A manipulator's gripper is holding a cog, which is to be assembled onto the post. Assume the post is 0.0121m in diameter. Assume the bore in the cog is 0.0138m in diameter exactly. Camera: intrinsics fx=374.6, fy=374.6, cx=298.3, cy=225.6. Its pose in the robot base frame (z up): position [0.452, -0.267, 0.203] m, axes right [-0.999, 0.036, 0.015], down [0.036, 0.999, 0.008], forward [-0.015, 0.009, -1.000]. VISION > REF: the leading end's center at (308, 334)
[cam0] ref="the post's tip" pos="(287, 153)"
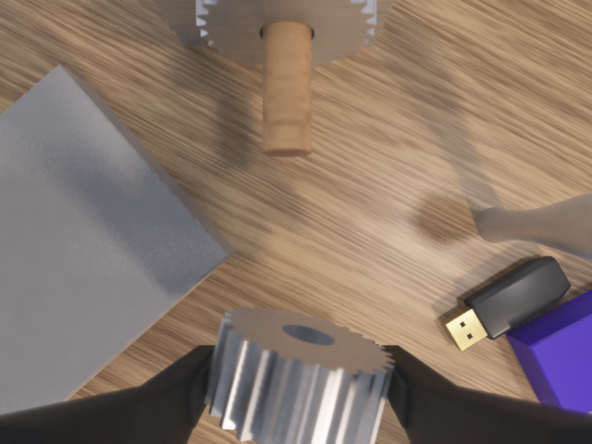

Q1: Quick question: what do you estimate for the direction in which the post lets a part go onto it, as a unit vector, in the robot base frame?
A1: [-0.04, -1.00, 0.00]
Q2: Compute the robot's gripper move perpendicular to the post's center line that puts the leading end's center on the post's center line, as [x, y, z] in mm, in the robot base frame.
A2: [5.4, -0.2, 0.1]
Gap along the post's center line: 45.7 mm
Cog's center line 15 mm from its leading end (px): (293, 392)
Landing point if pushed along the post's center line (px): (308, 153)
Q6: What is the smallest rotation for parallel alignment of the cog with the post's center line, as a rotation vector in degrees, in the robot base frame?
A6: [0, 0, 14]
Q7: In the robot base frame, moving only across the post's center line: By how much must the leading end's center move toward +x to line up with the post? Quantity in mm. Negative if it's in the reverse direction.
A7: 5.4
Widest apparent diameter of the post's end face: 48 px
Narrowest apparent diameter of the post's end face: 9 px
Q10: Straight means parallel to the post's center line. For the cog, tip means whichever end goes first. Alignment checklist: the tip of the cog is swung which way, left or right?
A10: right
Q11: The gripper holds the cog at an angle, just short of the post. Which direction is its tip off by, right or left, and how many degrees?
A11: Right, 14.2 degrees
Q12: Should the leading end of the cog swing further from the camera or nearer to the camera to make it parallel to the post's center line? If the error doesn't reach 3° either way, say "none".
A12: none
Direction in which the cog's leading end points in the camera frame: [0.25, -0.97, 0.00]
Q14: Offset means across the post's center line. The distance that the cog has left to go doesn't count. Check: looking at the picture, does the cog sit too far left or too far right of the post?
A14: Too far right
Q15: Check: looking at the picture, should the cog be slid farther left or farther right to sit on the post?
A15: Farther left
